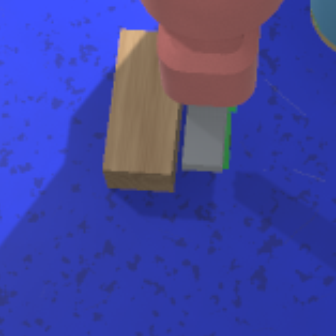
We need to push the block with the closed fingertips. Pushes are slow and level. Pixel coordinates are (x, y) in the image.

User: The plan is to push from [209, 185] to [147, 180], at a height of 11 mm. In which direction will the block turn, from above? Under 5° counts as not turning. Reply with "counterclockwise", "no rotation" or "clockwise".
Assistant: clockwise
